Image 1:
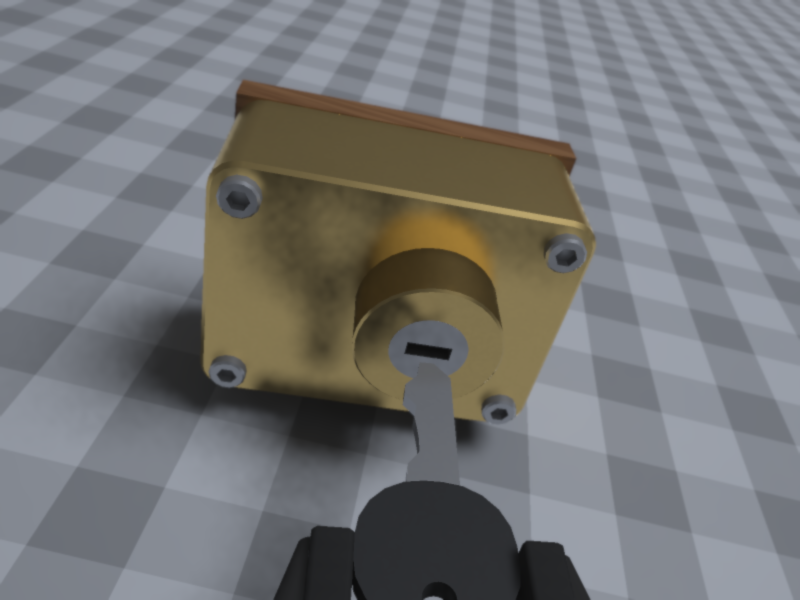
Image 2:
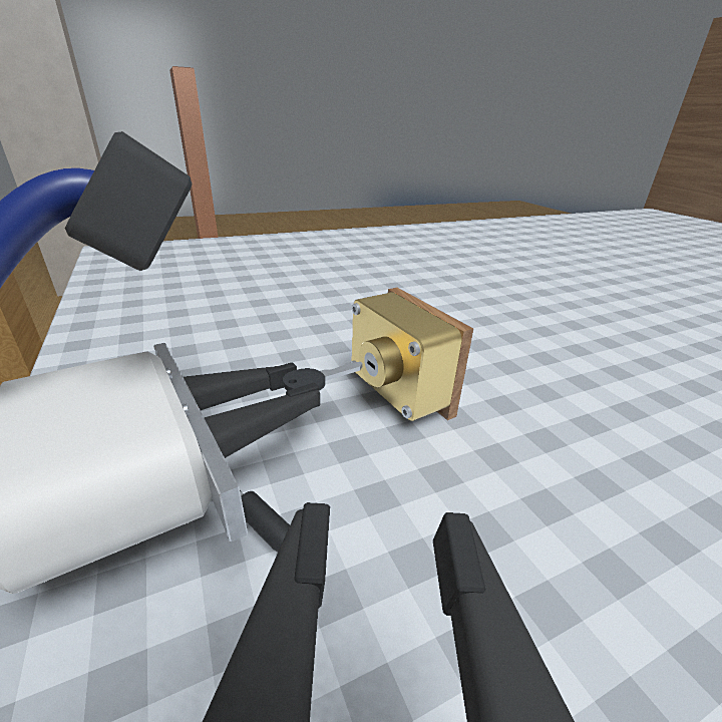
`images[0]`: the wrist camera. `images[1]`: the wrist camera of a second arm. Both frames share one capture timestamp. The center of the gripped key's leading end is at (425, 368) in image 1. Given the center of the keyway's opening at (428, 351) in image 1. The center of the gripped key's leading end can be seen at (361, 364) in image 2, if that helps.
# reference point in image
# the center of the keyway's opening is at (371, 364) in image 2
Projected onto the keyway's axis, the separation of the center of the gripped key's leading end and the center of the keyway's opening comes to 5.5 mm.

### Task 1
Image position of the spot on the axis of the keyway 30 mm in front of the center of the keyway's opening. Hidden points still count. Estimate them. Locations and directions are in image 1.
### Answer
(436, 506)

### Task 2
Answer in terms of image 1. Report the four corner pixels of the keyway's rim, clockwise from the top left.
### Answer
(407, 341), (452, 348), (448, 360), (404, 353)

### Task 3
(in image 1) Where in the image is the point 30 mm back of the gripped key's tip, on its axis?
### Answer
(433, 538)

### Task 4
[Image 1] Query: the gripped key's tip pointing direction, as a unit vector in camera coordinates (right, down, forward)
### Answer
[0.00, -0.61, 0.79]

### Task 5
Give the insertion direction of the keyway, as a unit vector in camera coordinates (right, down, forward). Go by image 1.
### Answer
[0.00, -0.61, 0.79]

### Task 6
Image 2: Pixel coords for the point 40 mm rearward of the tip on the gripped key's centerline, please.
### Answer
(290, 385)

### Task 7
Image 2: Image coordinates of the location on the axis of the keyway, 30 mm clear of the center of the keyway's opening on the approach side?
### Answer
(320, 379)

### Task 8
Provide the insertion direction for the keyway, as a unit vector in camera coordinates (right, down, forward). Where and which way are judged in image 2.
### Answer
[0.84, -0.25, 0.48]

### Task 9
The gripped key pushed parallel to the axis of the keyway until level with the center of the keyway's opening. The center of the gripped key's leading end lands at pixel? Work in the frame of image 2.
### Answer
(370, 361)

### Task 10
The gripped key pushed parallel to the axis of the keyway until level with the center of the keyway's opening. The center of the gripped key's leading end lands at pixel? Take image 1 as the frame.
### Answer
(424, 344)

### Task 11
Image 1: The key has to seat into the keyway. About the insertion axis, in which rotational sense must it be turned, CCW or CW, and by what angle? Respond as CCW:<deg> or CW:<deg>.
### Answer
CW:4

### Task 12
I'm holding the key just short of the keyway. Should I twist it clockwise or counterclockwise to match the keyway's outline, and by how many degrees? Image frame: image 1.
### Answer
Clockwise, 4 degrees.

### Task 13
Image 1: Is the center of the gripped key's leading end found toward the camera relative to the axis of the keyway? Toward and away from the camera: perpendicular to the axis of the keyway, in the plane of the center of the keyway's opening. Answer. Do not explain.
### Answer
Yes

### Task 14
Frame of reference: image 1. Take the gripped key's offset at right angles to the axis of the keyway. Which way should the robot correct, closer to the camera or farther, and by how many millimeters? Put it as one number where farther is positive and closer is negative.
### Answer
+1.5 mm
